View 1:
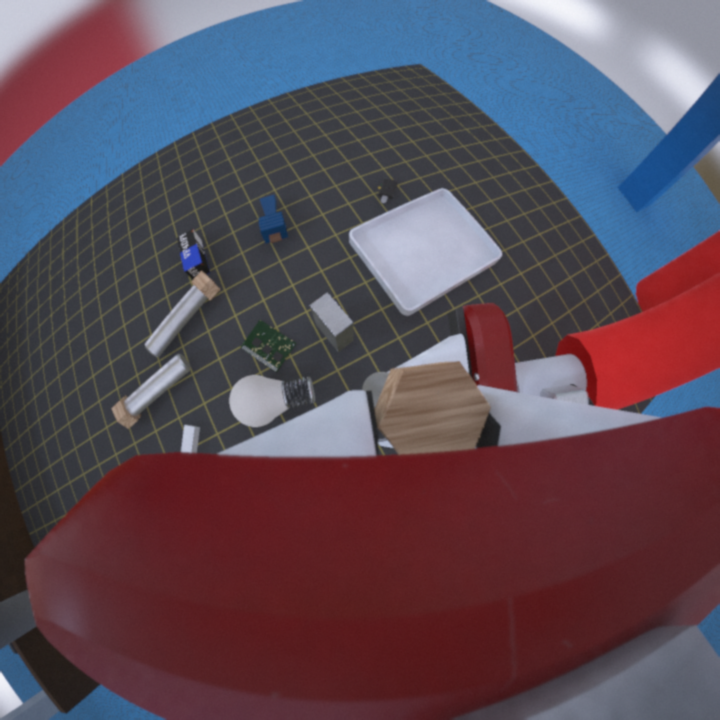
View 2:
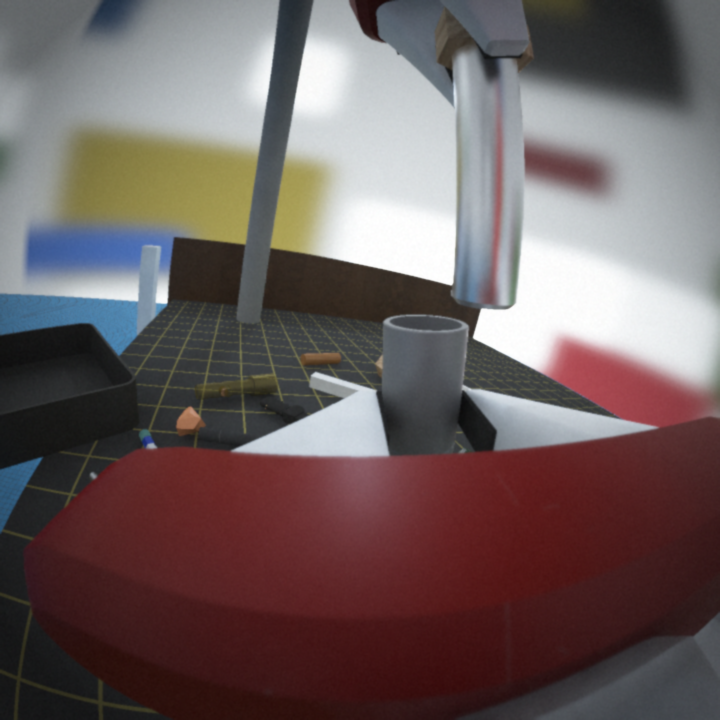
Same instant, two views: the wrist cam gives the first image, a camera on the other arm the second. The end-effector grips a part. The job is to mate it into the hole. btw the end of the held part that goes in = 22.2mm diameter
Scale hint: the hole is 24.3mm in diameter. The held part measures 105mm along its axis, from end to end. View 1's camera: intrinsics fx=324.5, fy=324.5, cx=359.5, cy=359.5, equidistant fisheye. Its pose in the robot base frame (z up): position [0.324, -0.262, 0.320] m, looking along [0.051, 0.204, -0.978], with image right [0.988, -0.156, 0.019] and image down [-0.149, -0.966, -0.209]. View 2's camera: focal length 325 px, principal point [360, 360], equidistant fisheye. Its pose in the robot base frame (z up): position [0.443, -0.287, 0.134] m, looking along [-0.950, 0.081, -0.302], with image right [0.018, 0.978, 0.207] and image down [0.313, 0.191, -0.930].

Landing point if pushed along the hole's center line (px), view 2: [482, 325]
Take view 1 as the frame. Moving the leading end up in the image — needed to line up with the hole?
No
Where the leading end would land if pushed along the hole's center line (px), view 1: [379, 389]
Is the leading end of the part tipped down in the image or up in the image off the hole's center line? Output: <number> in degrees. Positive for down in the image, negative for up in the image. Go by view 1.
1
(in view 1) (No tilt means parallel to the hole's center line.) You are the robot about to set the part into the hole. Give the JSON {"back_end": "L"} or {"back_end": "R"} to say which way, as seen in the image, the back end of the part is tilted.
{"back_end": "R"}
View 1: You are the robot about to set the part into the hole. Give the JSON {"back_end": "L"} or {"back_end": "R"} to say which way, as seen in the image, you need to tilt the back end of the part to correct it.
{"back_end": "L"}
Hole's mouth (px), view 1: [379, 420]
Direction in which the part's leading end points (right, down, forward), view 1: [-0.09, 0.02, 1.00]
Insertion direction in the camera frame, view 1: [-0.05, 0.00, 1.00]
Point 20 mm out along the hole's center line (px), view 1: [383, 426]
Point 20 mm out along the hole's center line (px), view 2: [428, 261]
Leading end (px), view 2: [483, 304]
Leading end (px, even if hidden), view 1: [380, 390]
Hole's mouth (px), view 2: [425, 322]
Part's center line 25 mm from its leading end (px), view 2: [489, 228]
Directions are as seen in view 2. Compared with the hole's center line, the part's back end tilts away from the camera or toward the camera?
Toward
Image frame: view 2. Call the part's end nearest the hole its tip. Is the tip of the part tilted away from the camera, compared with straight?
Yes
